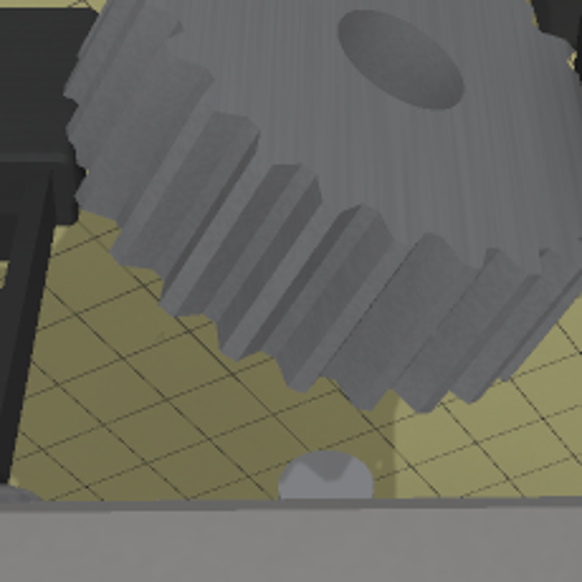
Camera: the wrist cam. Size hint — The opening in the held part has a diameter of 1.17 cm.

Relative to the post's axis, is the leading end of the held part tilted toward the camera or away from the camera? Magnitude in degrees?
away, 3 degrees
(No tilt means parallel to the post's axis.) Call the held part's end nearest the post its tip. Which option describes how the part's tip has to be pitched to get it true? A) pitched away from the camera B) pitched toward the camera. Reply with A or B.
B
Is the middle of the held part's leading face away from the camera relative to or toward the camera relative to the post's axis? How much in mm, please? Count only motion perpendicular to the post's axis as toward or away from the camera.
toward, 1 mm
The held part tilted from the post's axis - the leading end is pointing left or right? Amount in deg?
left, 28 degrees
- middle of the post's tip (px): (326, 484)
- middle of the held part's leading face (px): (308, 196)
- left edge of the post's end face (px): (278, 485)
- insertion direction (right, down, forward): [-0.01, 0.84, 0.55]
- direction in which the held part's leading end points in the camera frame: [-0.48, 0.72, 0.51]
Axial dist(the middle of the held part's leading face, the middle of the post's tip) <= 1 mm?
no
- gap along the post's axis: 36 mm
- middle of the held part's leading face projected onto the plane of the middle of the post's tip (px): (310, 495)
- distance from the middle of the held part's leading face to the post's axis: 2 mm
